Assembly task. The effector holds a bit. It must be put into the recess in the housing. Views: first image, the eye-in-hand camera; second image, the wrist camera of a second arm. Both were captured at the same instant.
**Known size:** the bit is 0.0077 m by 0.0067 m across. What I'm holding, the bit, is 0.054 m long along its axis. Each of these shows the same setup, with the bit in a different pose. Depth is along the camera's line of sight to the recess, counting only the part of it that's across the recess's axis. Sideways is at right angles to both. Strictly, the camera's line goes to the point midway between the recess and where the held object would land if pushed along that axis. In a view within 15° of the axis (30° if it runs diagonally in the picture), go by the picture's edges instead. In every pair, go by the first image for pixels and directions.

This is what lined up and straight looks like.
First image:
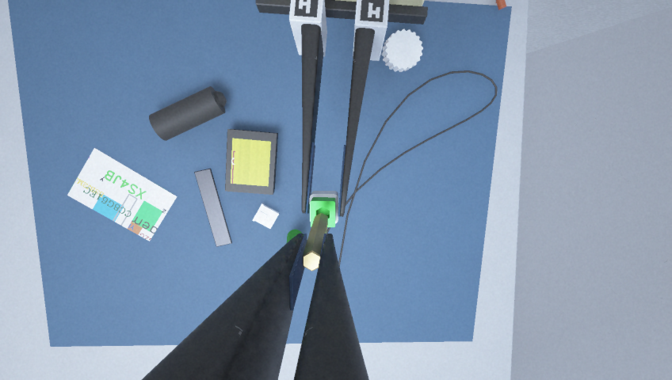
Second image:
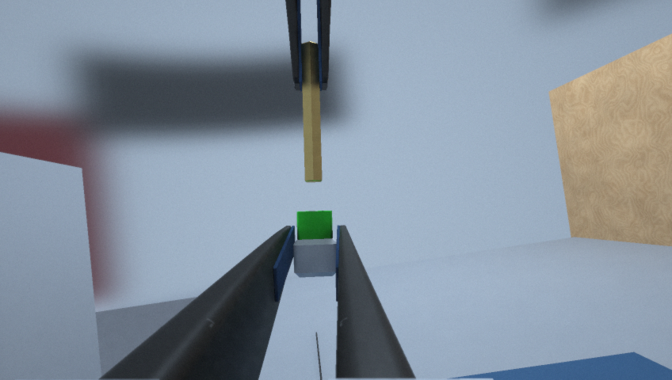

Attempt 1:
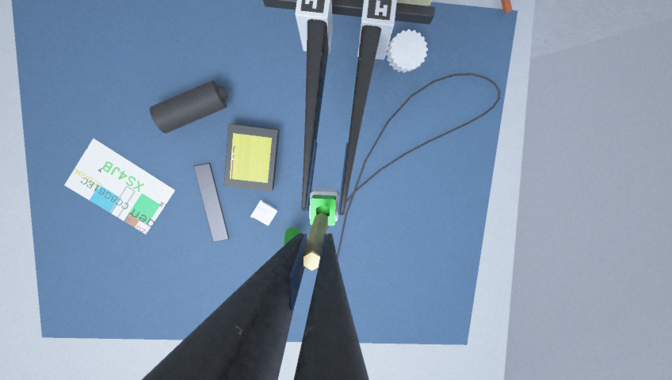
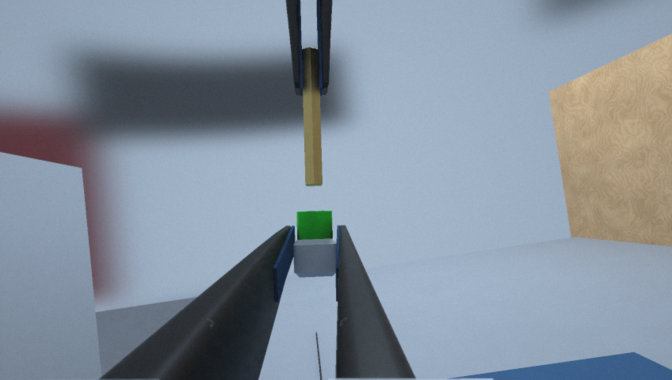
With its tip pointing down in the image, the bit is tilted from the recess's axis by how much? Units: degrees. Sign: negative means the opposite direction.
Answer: 0.0
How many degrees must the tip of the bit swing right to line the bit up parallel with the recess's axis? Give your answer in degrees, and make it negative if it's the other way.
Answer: 0.0
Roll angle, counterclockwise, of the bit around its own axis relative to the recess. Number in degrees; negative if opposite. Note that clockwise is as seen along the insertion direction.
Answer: 1.9
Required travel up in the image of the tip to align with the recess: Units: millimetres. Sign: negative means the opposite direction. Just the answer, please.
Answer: 1.6
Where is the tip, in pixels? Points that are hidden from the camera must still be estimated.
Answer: [321, 219]

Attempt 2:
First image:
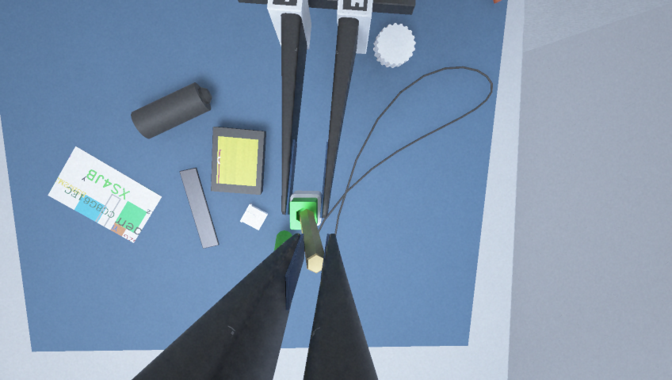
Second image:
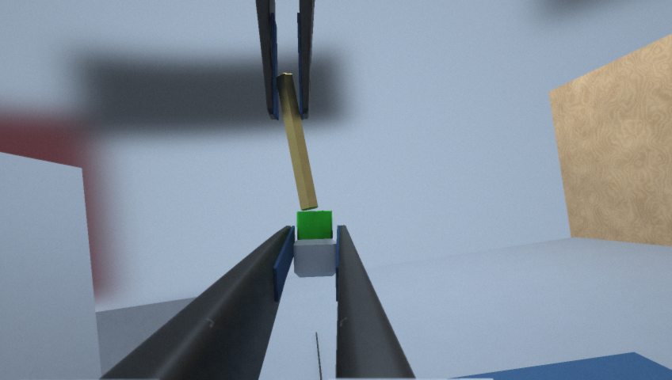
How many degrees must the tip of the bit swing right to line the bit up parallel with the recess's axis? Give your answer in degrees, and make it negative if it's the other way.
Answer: 10.0
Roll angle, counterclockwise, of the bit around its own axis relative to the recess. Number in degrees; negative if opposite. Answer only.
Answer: 0.0
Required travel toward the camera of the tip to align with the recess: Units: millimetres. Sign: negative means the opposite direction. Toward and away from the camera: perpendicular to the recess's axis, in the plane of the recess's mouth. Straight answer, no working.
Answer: -0.8
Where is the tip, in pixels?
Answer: [306, 215]

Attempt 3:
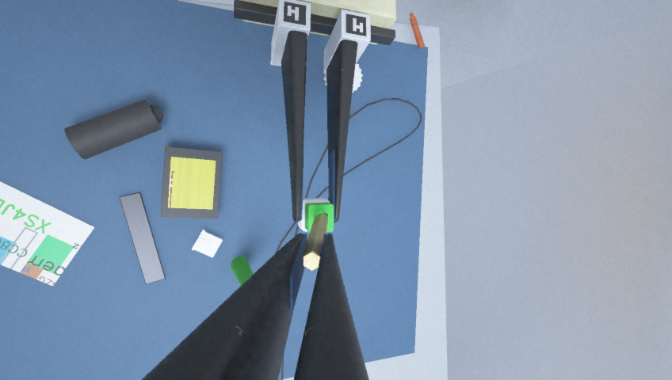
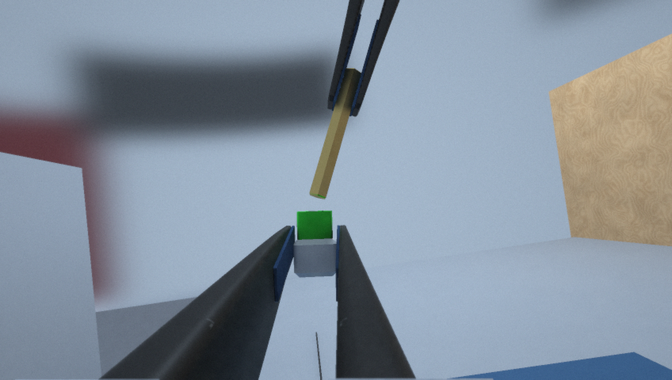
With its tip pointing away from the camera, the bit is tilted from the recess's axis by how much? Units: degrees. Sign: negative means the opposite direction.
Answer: 11.6
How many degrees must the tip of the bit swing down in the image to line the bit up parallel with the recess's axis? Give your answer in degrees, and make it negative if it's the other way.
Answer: 14.8
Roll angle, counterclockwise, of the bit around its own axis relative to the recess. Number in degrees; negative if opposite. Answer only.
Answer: 0.5
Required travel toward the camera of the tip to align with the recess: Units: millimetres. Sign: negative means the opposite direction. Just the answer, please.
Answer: -1.1
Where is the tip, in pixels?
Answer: [321, 219]

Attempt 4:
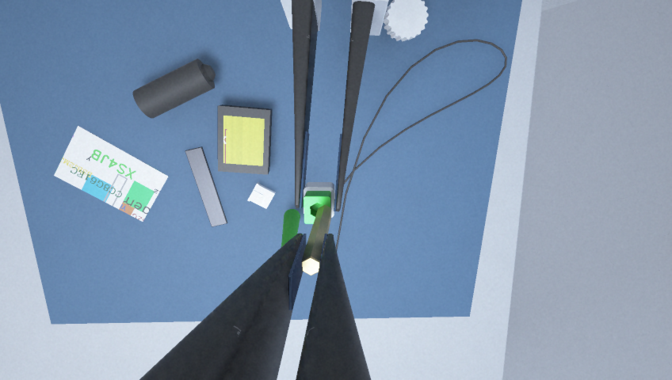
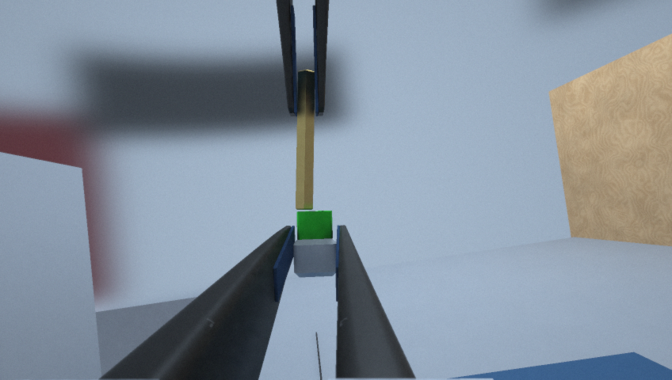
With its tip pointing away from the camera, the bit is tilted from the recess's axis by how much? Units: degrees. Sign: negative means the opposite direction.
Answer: -1.0
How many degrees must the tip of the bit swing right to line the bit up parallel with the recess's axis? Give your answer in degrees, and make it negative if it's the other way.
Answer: -2.3
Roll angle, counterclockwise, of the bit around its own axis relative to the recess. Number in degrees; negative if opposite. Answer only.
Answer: 0.0
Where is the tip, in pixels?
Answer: [325, 211]
